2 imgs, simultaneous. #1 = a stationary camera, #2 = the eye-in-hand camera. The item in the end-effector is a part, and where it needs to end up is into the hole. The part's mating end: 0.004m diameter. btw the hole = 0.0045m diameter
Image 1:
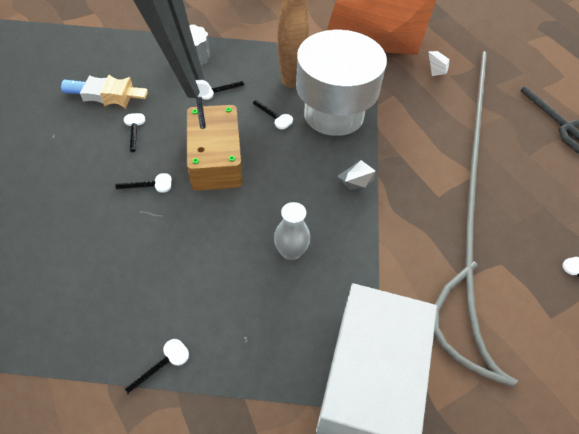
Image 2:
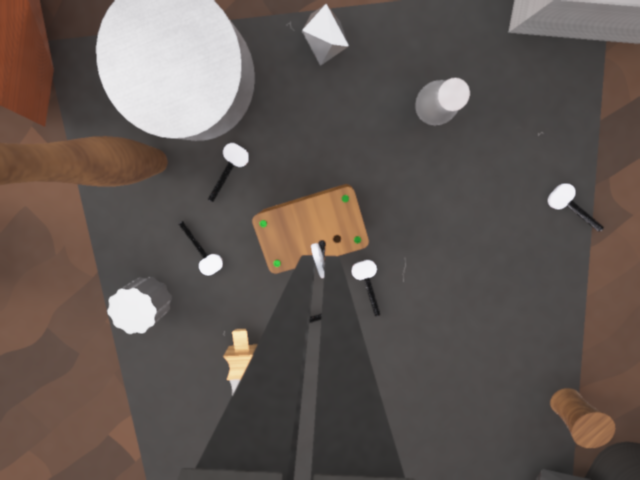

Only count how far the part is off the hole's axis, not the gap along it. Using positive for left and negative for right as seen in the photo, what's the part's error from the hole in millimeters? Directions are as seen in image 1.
-3 mm
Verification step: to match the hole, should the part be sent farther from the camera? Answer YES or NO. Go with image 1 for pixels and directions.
NO
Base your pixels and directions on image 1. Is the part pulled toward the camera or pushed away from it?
pushed
